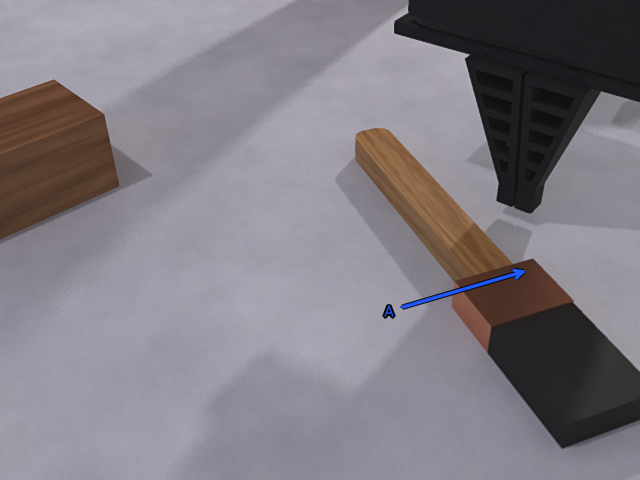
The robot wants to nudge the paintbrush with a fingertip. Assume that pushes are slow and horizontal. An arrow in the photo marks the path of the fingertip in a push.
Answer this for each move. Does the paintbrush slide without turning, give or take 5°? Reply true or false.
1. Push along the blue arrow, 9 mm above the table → false
